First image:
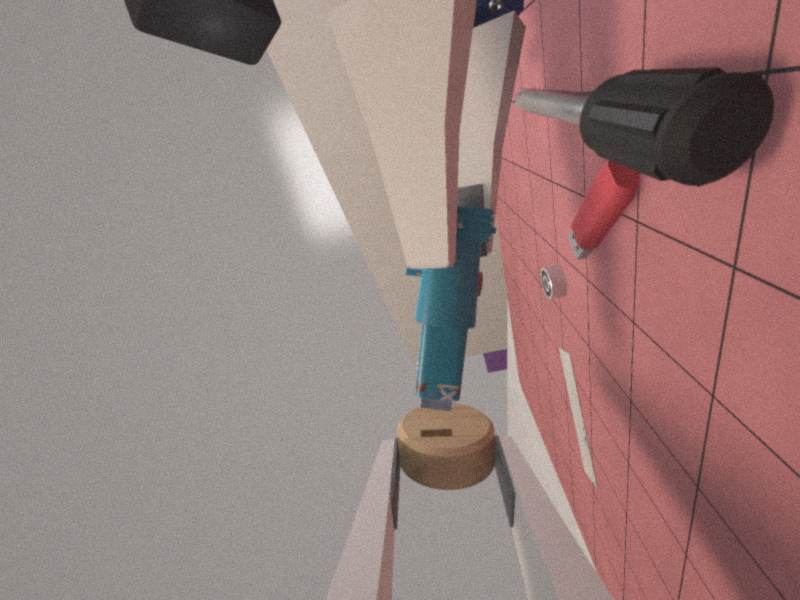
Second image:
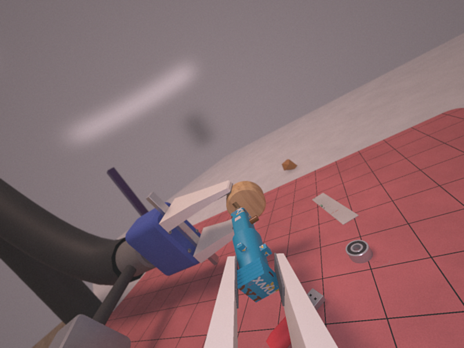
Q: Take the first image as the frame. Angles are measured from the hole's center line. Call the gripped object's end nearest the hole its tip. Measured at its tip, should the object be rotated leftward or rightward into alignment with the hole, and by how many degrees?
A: Rightward, 8.3°
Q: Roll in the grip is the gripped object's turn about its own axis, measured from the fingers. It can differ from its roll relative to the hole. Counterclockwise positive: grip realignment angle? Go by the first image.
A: -30.1°
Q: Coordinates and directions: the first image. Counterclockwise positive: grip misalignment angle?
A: +30.1°
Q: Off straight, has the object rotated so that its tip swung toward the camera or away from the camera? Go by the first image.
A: Toward the camera
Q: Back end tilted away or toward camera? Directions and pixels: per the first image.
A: away
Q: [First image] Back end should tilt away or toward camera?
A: toward
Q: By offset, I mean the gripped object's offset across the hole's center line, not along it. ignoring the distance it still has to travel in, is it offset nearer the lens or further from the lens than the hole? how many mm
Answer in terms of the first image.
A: further from the lens, 2.1 mm
